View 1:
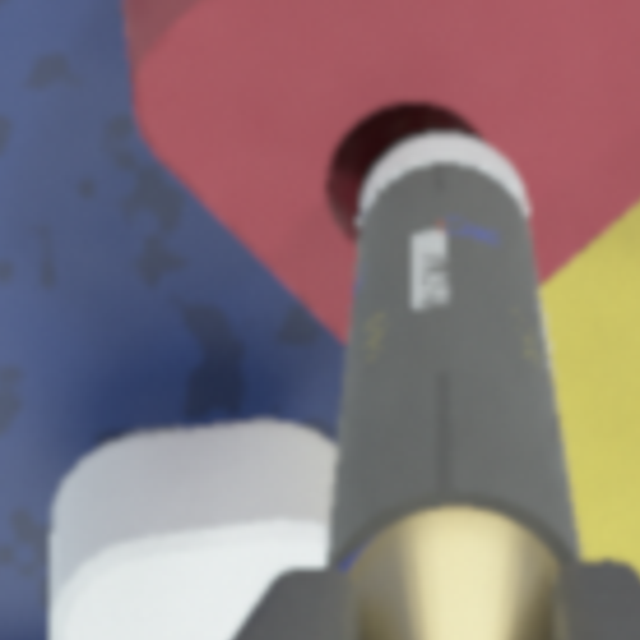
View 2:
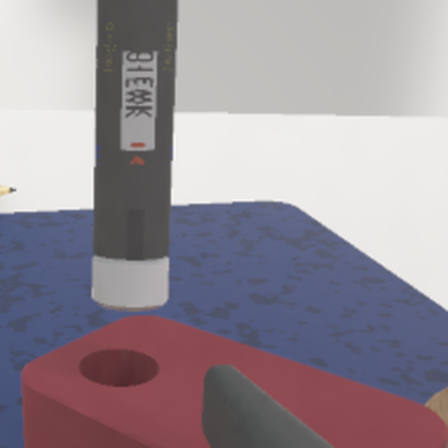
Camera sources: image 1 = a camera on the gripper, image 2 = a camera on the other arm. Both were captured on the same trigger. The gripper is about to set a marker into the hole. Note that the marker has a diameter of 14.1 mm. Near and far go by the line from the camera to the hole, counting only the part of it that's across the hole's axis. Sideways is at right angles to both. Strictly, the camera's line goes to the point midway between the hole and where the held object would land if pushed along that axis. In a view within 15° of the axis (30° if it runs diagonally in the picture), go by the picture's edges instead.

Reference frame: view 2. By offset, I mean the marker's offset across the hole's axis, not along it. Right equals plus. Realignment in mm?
-1.9 mm
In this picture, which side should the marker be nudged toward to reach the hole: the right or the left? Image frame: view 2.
It should be nudged toward the left.
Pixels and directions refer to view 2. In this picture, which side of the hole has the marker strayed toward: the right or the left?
It has strayed toward the right.
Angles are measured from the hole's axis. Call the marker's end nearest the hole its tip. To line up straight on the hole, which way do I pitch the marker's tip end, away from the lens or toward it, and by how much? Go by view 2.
Away from the lens, 9°
